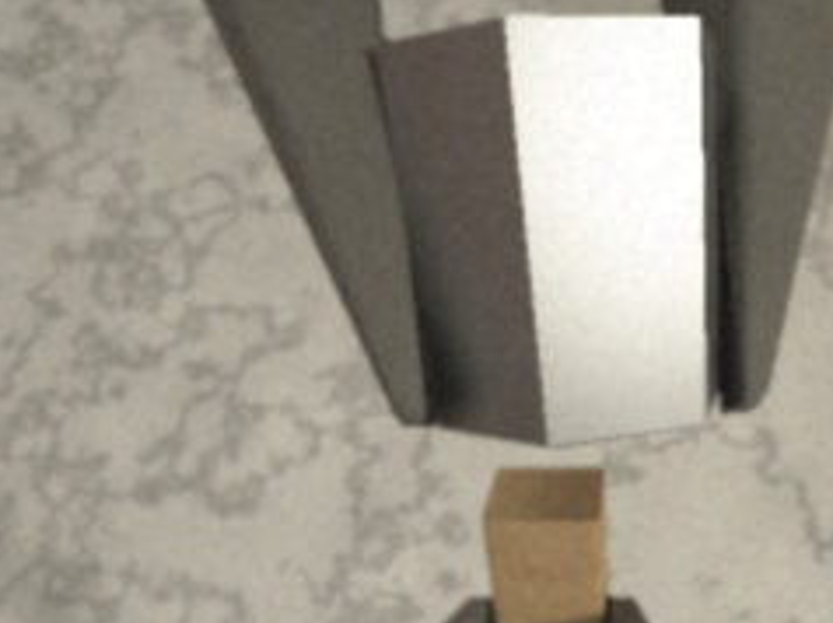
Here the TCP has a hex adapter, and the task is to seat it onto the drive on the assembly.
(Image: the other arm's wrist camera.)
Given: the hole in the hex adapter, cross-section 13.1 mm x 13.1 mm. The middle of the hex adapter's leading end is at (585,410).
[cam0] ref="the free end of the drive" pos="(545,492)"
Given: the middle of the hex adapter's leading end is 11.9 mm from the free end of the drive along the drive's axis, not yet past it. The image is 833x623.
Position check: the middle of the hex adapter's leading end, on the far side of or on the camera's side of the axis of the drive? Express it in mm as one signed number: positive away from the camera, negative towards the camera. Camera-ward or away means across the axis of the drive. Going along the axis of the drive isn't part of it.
-6

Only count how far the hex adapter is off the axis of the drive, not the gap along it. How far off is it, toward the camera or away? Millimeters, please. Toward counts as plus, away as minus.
+6 mm

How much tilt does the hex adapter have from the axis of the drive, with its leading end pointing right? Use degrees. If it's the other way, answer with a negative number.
1.4

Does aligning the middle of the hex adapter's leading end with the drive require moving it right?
No

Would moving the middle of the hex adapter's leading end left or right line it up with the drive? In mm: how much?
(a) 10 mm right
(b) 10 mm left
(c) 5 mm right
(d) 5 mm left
d

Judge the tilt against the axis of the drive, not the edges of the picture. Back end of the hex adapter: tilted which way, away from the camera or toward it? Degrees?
Away from the camera, 10.7°

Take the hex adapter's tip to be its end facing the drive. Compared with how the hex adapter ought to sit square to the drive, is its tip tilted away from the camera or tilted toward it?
Toward it

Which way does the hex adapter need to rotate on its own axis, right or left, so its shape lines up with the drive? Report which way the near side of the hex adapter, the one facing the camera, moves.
Right

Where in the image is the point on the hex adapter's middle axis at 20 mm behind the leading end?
(567,183)

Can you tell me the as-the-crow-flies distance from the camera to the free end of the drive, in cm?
10.2 cm

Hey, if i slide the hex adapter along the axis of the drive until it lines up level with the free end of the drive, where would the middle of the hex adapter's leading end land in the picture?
(591,516)

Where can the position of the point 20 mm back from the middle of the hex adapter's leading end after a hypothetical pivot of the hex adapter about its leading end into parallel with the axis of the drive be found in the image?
(574,187)
